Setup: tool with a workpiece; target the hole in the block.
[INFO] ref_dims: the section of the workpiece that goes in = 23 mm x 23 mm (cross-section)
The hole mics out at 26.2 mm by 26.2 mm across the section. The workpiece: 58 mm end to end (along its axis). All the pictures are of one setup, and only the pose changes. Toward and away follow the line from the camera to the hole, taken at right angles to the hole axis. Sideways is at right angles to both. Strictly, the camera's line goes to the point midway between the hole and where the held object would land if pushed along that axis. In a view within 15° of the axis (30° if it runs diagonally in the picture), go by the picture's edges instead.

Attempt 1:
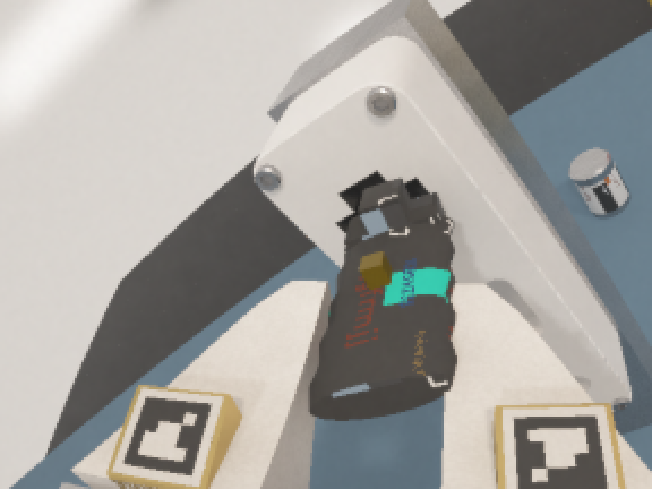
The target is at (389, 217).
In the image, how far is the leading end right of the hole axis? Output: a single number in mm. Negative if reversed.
2.8

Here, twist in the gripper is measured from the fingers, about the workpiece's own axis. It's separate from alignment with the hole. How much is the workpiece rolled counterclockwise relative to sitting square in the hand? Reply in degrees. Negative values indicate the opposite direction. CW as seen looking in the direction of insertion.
18.9

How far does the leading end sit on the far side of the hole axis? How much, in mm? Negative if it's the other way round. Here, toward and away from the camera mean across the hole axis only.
-1.4

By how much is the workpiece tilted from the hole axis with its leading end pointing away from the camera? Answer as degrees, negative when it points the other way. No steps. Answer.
8.0

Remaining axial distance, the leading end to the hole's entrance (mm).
1.8 mm

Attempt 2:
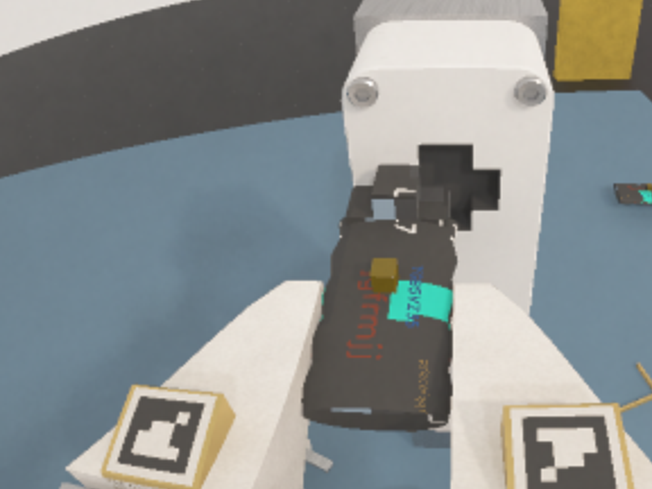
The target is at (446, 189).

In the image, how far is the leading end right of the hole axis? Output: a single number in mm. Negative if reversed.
-10.5

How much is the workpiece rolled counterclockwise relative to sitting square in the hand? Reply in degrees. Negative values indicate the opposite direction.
0.0

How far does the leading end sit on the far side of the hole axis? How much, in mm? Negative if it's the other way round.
2.8

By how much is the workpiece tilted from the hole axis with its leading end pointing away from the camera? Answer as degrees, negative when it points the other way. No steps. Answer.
-2.9

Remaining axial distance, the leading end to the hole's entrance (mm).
2.3 mm

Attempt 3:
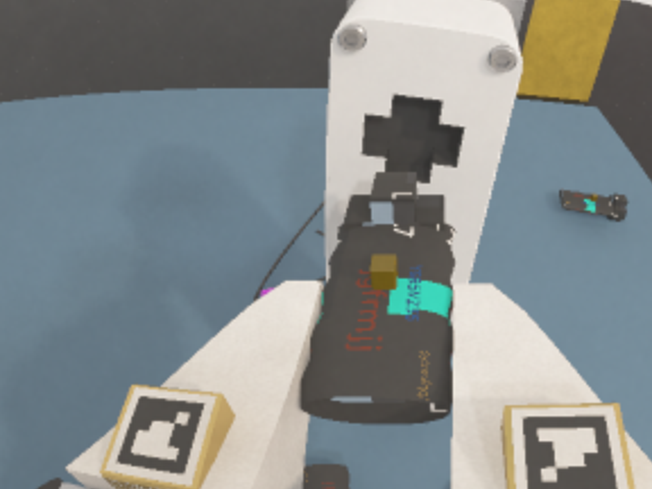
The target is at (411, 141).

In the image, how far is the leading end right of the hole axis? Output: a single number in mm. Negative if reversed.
-0.6

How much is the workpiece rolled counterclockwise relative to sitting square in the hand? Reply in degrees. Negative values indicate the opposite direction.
0.0

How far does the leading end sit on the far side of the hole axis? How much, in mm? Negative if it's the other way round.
9.0

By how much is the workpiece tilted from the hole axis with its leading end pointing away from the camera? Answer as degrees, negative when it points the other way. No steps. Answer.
2.4

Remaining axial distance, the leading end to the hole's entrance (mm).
18.3 mm

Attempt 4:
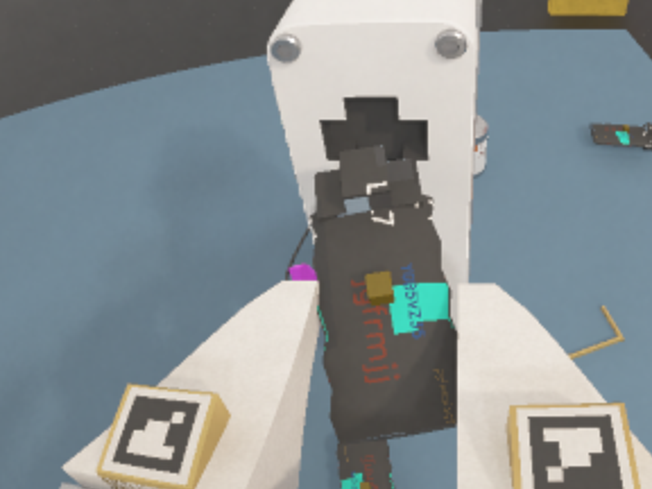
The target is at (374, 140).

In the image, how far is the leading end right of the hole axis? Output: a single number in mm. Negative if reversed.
-0.3

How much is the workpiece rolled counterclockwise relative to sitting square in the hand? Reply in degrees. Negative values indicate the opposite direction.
-1.6

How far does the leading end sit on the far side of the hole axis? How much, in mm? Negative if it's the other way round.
0.3

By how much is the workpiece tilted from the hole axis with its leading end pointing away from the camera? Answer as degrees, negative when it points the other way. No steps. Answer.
-12.3

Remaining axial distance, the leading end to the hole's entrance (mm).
12.7 mm

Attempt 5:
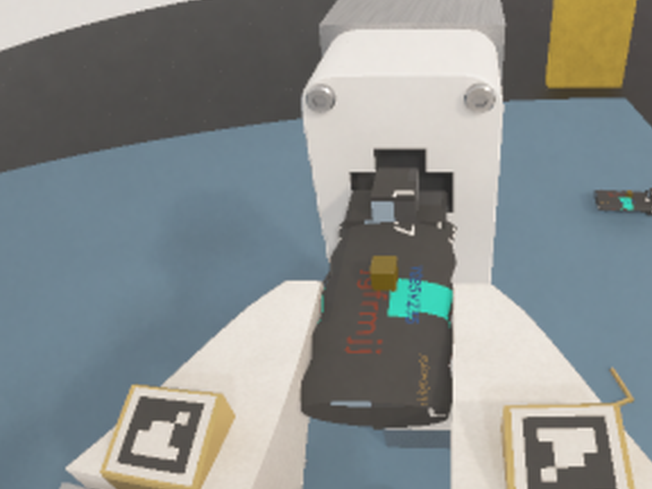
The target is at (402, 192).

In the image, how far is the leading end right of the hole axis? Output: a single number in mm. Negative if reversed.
0.0

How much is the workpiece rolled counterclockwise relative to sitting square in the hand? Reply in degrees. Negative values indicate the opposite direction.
0.0

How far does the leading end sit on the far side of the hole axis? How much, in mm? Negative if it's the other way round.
0.0

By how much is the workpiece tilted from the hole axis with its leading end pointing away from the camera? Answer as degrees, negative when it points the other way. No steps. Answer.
0.0

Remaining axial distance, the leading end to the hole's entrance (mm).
5.5 mm

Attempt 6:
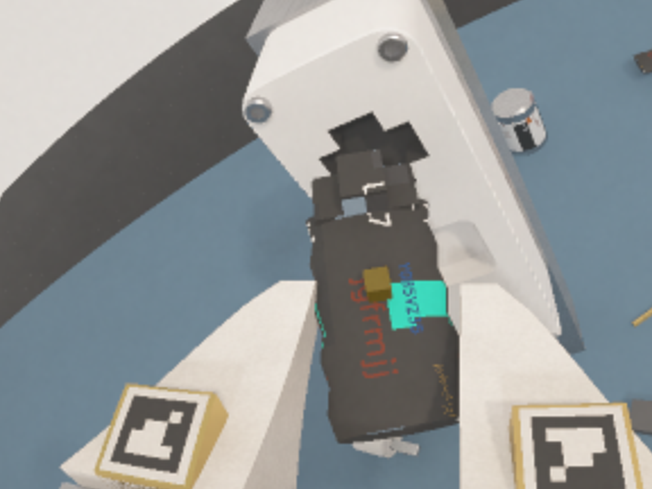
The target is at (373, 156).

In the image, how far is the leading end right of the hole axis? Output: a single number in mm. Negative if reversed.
-2.5

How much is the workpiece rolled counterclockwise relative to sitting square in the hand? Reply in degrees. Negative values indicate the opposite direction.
-2.0

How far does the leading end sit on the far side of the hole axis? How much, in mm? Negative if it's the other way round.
-4.4

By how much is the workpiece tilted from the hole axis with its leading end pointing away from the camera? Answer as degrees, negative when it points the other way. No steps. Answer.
-8.6

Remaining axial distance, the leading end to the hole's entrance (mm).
14.6 mm

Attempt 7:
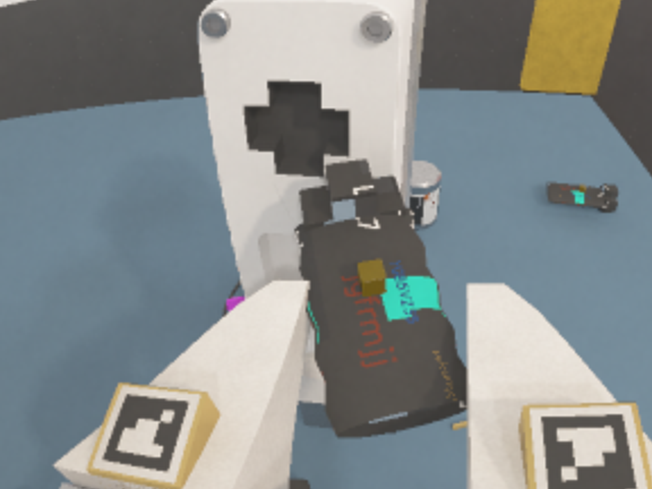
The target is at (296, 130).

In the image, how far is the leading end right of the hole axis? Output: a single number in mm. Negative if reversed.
17.2

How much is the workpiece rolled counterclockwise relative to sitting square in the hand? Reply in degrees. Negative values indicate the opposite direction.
-5.2

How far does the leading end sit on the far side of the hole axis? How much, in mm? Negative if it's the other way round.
8.0

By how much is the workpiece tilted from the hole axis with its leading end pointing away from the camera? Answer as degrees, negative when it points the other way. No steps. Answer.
-0.5

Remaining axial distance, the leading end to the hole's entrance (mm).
6.6 mm

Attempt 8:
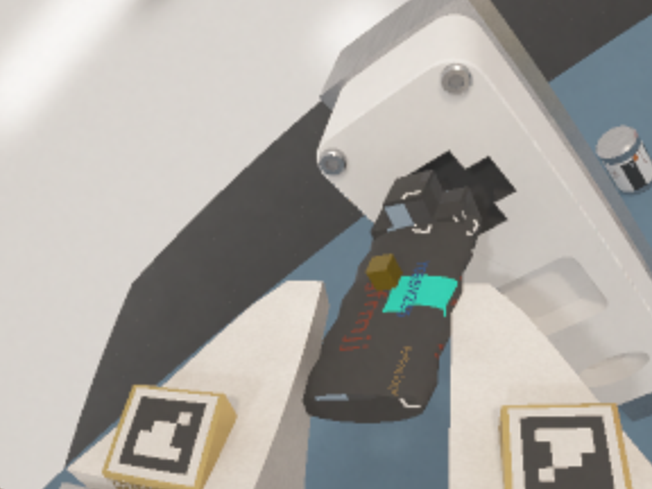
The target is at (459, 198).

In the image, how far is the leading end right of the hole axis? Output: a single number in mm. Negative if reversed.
-6.3

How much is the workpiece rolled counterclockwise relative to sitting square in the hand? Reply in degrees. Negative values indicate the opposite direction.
21.4

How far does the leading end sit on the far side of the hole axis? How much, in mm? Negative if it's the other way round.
1.1

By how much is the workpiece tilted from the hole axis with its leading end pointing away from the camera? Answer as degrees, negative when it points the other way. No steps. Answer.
2.4

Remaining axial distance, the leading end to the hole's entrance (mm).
3.6 mm
